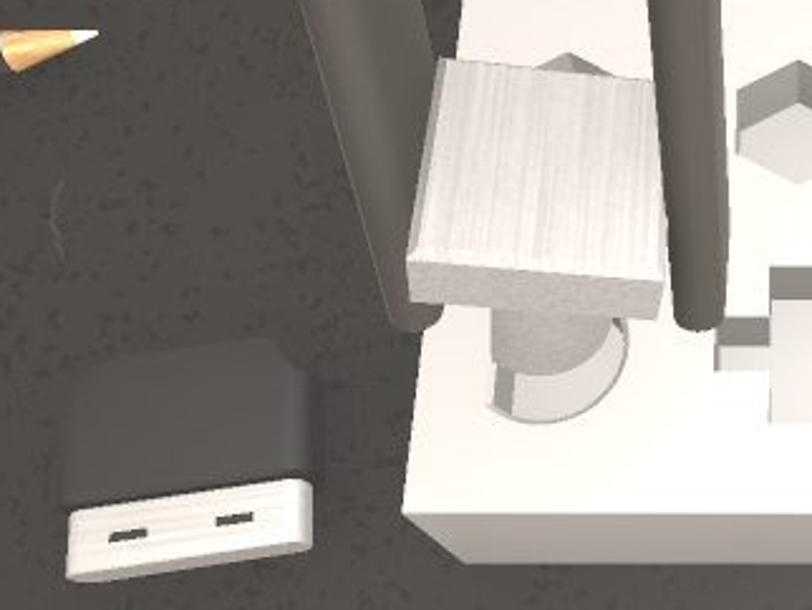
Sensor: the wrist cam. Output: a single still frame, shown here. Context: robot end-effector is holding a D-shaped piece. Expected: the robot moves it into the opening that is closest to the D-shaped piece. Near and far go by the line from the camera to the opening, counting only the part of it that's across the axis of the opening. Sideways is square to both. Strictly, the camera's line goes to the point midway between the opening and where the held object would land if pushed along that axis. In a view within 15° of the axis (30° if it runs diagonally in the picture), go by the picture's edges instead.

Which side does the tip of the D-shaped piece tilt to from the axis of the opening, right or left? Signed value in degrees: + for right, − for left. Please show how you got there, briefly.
Tip at (539, 310)
30 mm back along its center line: (548, 170)
If it were straight, that would be at (486, 202)
The difference has a component of 69.3 px right
At about 10.09 px/mm, that's 69.3 / 10.09 = 6.9 mm
Its back end leans asin(6.9 / 30) = 13° that way, so its tip points left
Final answer: -13
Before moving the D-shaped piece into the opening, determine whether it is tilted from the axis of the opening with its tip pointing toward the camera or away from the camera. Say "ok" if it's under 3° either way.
ok
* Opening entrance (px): (545, 343)
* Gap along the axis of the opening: 12.3 mm
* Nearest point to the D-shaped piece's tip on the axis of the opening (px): (527, 309)
